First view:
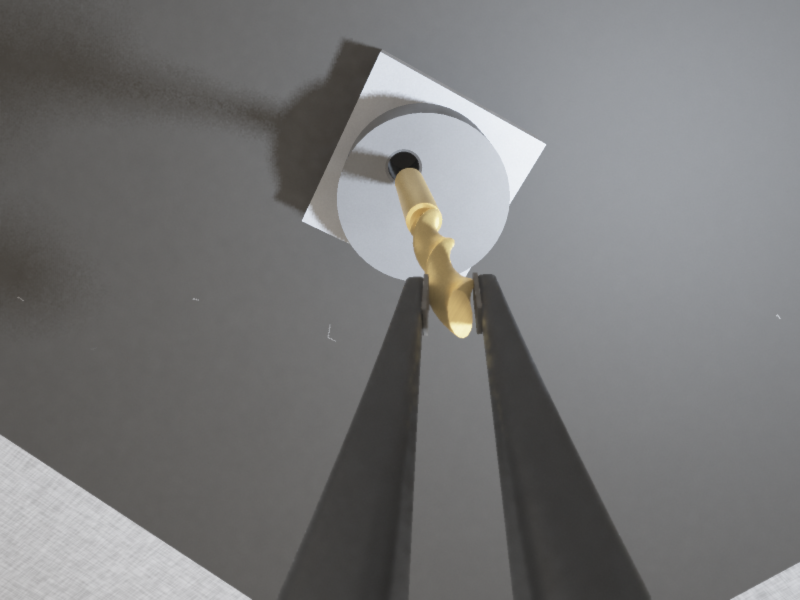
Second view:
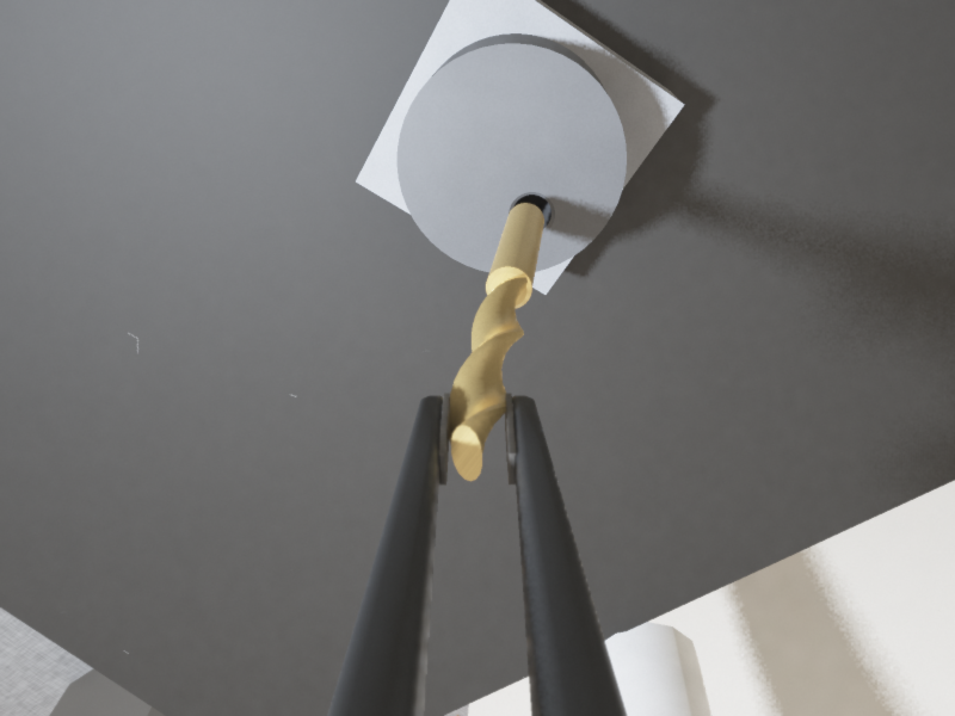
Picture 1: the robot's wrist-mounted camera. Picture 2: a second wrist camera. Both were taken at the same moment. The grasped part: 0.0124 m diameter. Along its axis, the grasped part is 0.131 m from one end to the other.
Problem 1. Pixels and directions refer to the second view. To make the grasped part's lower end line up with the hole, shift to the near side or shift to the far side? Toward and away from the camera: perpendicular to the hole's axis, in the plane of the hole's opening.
Far side

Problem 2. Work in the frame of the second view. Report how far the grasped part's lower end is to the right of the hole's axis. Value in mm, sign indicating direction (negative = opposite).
-2.0

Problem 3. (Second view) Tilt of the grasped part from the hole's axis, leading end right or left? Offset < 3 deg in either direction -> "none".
Right

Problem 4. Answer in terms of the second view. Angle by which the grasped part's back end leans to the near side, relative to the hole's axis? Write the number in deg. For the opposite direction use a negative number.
0

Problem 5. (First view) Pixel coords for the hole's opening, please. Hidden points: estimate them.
(403, 167)

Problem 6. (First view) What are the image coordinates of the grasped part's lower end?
(409, 181)

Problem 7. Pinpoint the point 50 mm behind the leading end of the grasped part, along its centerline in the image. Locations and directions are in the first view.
(421, 214)

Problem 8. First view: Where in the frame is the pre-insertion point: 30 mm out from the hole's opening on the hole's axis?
(404, 184)

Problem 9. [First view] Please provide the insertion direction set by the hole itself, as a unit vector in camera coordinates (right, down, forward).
[0.00, -0.42, 0.91]

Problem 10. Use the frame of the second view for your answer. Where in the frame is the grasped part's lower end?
(526, 219)

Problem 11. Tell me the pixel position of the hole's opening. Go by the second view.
(531, 214)

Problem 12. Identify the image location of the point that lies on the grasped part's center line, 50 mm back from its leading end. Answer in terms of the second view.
(511, 277)

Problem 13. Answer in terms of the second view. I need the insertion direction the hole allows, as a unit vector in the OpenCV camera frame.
[0.07, -0.49, 0.87]

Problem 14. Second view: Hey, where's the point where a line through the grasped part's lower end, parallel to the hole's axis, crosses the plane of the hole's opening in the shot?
(526, 206)

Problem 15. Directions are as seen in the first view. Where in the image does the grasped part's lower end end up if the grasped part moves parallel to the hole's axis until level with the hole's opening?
(408, 174)

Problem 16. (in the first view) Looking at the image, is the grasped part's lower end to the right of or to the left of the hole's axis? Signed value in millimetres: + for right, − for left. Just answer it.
2.2

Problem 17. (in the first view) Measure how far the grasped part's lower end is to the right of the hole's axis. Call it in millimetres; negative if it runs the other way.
2.2

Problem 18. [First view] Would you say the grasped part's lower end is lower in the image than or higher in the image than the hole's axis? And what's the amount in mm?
Lower, 2.8 mm
